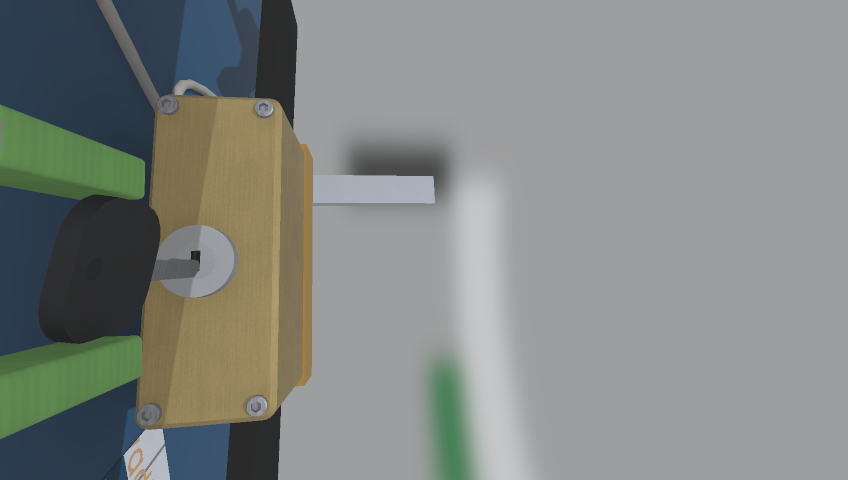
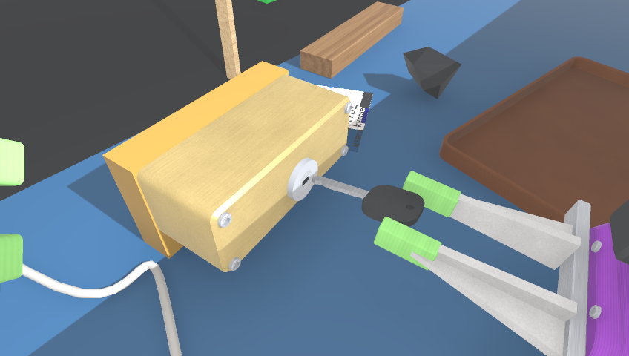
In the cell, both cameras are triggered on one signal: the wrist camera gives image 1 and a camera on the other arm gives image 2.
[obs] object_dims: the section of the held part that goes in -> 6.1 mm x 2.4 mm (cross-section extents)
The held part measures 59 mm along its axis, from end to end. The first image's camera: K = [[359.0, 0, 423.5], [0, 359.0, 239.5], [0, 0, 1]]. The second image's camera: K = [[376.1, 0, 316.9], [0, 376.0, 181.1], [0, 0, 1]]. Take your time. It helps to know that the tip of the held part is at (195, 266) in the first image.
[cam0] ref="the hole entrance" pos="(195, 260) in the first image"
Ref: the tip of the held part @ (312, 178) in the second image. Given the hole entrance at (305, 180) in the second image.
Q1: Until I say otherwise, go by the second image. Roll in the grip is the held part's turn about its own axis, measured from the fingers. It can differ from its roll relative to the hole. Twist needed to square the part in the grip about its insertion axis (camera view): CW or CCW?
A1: CCW

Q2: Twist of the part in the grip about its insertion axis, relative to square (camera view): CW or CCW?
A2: CW

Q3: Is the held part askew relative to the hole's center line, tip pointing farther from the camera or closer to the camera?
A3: farther

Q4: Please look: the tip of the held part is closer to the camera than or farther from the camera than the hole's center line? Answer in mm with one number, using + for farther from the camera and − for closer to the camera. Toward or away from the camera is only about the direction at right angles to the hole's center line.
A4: 0.4

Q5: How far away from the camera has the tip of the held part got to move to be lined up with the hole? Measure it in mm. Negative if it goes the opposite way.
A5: -0.4

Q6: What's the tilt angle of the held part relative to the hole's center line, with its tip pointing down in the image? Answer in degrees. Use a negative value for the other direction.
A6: 6.6

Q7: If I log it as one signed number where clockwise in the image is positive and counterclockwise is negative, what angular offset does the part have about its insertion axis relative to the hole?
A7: 10.4°
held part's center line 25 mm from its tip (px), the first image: (158, 267)
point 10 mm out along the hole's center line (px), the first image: (179, 258)
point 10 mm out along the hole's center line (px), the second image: (321, 188)
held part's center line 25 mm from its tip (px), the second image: (355, 192)
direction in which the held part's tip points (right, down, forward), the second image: [-0.87, -0.28, 0.41]
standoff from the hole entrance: 2.9 mm
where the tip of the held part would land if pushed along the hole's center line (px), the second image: (308, 176)
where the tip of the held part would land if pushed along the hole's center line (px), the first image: (199, 267)

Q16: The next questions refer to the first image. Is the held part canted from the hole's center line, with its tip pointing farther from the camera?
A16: yes

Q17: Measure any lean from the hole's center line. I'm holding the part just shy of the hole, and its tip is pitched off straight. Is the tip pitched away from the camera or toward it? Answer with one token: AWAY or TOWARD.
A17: AWAY
